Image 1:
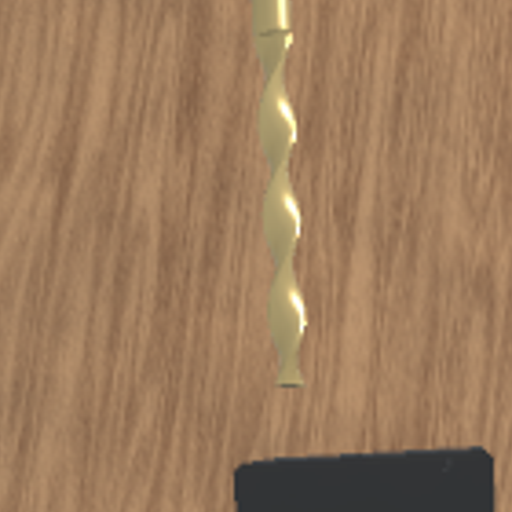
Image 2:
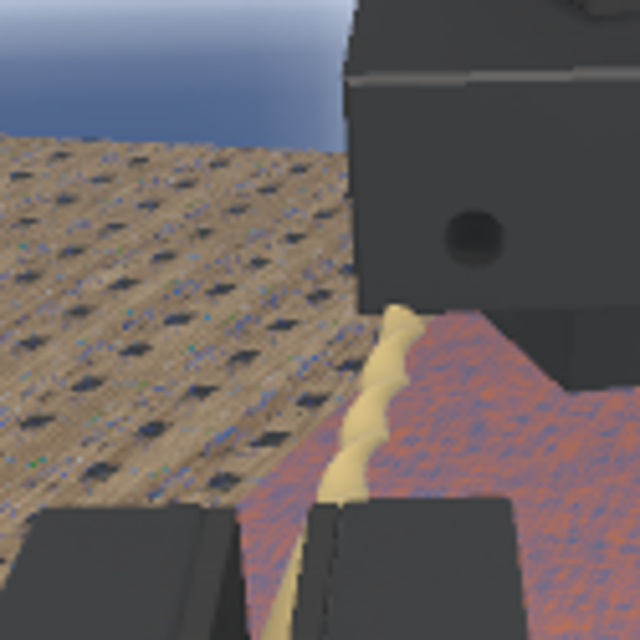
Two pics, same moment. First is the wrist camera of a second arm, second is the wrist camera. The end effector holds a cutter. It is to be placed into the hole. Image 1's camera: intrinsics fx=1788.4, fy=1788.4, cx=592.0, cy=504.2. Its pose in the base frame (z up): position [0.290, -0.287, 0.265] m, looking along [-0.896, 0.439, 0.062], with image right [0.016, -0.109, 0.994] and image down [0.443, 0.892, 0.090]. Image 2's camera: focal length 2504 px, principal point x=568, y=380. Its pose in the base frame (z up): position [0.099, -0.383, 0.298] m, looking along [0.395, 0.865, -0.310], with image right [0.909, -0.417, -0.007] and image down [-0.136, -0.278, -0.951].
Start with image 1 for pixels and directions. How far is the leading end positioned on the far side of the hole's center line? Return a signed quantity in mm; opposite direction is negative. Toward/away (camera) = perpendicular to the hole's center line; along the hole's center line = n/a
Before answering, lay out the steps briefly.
Image 1: leading end at x=290, y=385, hole at x=333, y=455
Image 2: leading end at x=406, y=319, hole at x=474, y=239
Let g be the gap along the axis, d the offset away from image 1's camera, and s the offset to the right in image 1
s ≈ -3.0 mm
In image 1 it looks 5.8 mm out along the axis: 1.0 g + 0.01 d = 5.8
In image 2 it looks -4.4 mm across the axis (right is positive): -0.99 d - 0.16 s = -4.4
Solving: g = 5.8 mm, d = 4.9 mm
Answer: 4.9
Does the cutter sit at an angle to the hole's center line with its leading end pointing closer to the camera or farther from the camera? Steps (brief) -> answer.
Leading end at x=290, y=385
30 mm back along its center line: x=271, y=20
If it were straight, that would be at x=266, y=8
The difference has a component of 9.5 px farther from the camera
At about 2.9 px/mm, that's 9.5 / 2.9 = 3.3 mm
Its tail end leans asin(3.3 / 30) = 6° that way, so its leading end points closer to the camera
Answer: closer
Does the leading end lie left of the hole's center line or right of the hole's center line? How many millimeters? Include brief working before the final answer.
Leading end at x=290, y=385, hole at x=333, y=455
Gap along the axis ≈ 5.8 mm
Pushed straight in, it lands at x=294, y=457
Its miss has a component of 38.7 px left
Scale that way ≈ 12.76 px/mm
Offset = 38.7 / 12.76 = 3.0 mm
Answer: left, 3.0 mm
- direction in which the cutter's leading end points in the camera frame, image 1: [0.06, 1.00, -0.06]
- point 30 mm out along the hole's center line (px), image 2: x=465, y=439
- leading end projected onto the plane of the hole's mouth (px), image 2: x=410, y=285
